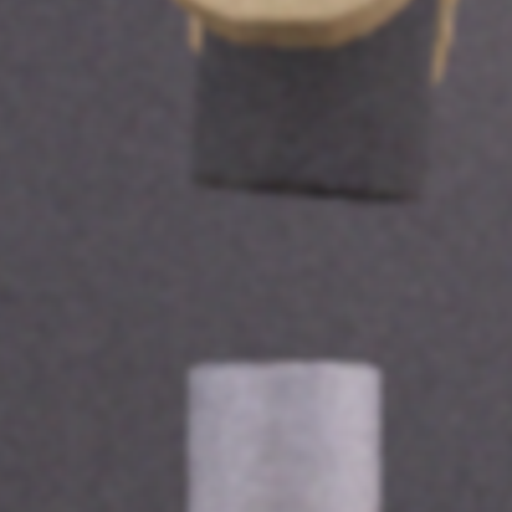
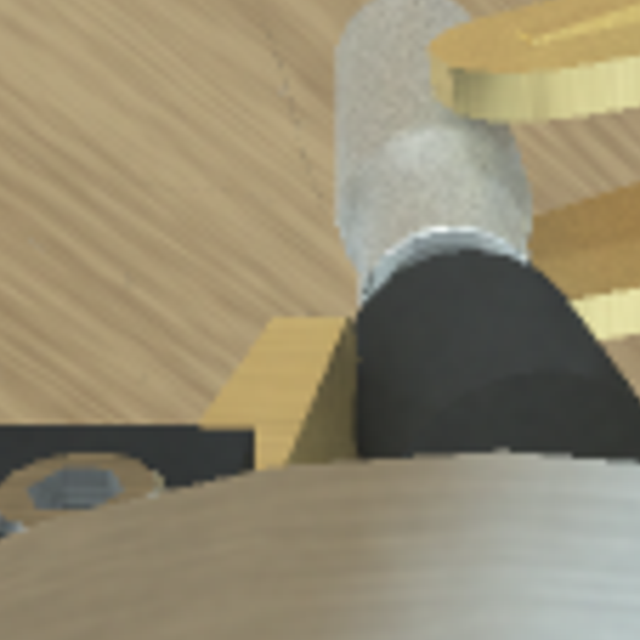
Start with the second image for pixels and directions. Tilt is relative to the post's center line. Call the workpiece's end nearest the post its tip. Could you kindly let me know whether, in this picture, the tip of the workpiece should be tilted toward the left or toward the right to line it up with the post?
The tip should be tilted toward the right.

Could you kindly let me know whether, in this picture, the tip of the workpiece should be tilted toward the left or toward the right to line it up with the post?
The tip should be tilted toward the right.

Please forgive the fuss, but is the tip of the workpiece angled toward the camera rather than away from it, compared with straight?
No

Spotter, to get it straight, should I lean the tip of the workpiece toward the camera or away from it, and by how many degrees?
Toward the camera, 4°

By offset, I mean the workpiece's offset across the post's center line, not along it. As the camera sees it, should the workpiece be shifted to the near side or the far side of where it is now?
the far side
